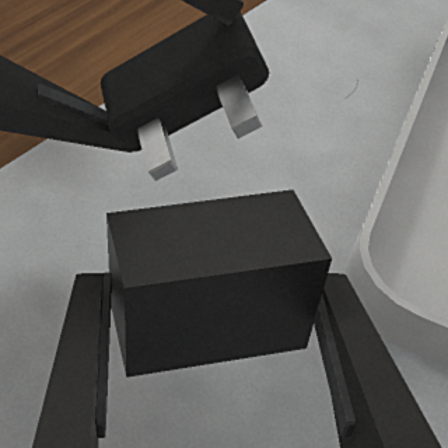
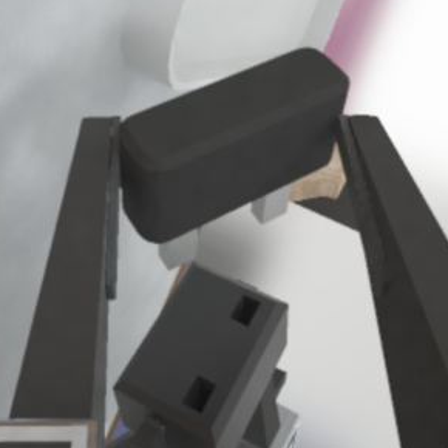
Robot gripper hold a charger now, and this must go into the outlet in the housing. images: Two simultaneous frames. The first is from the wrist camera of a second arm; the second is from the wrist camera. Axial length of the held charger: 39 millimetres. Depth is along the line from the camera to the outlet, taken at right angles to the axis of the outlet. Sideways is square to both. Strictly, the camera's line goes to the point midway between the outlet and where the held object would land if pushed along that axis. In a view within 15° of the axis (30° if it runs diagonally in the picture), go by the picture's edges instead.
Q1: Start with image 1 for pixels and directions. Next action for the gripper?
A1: Tilt the charger's back end 3 deg left and 4 deg to the far side, pivoting on its leading end. Turn it 30 deg counterclockwise, as seen from its back end. Shift the charger 7.5 mm left and 6.7 mm to the near side. Then guide it straight in.

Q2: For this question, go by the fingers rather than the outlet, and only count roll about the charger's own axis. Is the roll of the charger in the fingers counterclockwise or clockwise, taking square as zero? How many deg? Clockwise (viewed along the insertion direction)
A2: Counterclockwise, 29 deg
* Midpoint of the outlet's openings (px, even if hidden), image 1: (196, 223)
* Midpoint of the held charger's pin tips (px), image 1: (204, 150)
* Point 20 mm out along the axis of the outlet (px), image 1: (173, 163)
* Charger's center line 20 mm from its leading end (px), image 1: (187, 98)
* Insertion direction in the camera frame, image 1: [0.19, 0.69, -0.70]
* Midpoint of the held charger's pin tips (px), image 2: (223, 235)
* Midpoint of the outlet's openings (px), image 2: (223, 350)
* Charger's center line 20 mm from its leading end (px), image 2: (230, 172)
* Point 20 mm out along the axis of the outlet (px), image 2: (219, 300)
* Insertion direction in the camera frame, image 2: [0.10, 0.74, 0.66]
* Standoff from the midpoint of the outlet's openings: 28.1 mm
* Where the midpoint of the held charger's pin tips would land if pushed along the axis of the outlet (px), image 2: (228, 309)
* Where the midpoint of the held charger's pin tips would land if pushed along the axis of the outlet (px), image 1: (240, 231)
